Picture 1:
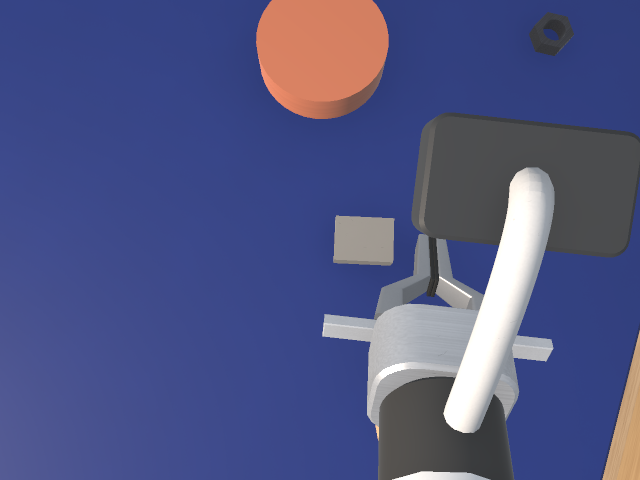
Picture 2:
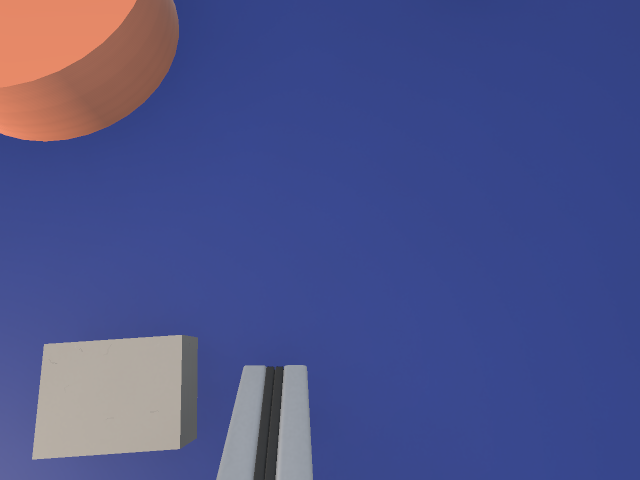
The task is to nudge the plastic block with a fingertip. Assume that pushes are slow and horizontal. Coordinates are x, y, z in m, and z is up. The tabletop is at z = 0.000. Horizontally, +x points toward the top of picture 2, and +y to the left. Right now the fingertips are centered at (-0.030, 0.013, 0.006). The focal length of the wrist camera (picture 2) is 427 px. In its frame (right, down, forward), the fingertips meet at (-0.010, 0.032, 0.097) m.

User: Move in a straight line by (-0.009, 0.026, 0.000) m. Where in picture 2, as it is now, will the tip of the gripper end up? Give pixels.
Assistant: (156, 425)

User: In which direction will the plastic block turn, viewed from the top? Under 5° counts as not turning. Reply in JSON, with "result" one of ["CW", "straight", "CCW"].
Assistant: {"result": "CW"}

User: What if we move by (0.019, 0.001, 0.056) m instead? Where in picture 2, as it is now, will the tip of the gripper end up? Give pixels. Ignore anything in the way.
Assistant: (225, 234)

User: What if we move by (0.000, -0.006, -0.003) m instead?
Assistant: (301, 381)
